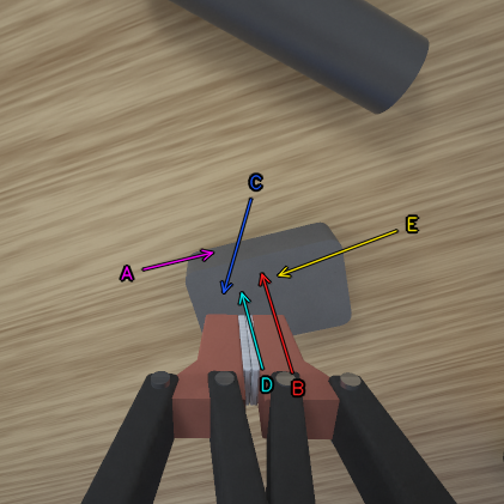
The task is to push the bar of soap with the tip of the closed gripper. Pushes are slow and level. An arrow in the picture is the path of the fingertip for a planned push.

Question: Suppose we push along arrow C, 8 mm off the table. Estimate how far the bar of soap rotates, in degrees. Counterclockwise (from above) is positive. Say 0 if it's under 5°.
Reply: 28

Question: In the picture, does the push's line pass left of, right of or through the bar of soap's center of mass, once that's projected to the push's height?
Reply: Left of it

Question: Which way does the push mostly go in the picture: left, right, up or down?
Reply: down

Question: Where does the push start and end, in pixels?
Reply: From (251, 199) to (223, 292)
